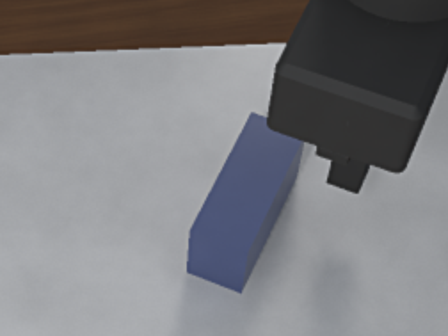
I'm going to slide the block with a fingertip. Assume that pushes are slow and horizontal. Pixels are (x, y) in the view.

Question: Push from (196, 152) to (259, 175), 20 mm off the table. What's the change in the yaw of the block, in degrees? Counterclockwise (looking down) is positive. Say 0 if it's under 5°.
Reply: -28

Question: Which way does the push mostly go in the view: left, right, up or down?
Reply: right
